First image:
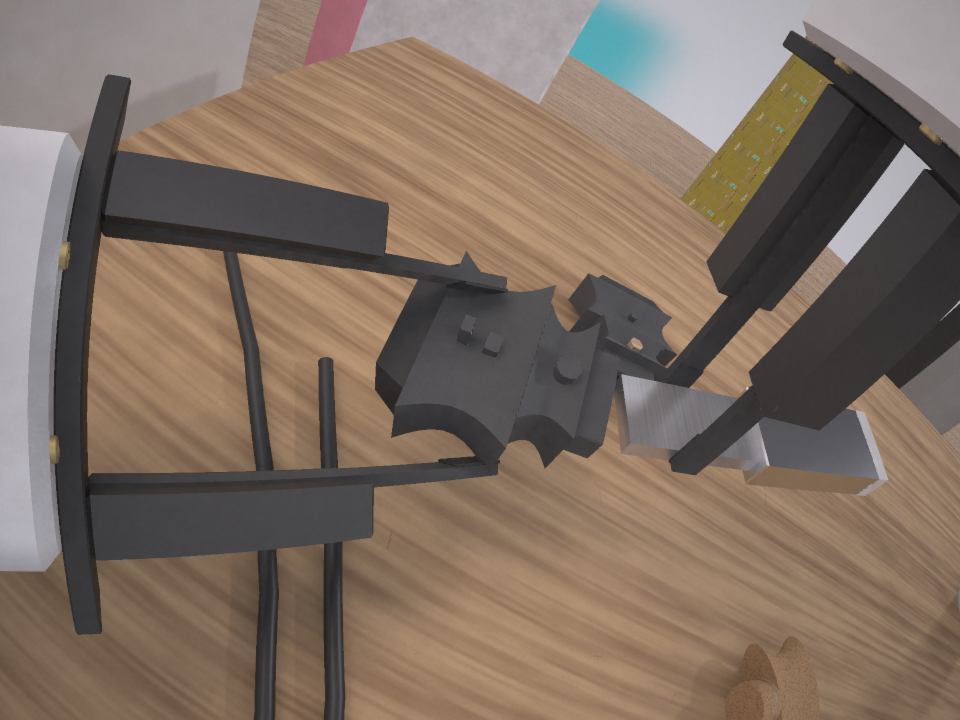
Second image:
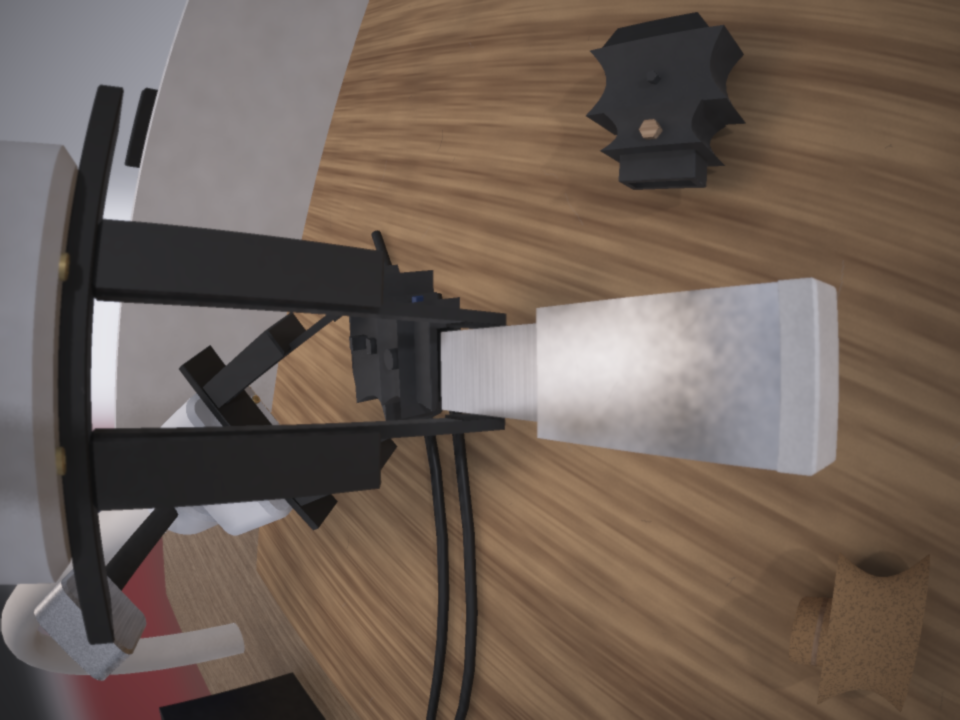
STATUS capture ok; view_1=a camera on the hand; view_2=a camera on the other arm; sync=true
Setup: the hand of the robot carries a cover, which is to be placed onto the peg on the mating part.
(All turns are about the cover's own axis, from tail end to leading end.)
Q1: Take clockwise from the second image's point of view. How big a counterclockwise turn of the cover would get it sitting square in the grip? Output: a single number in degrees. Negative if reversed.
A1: +30
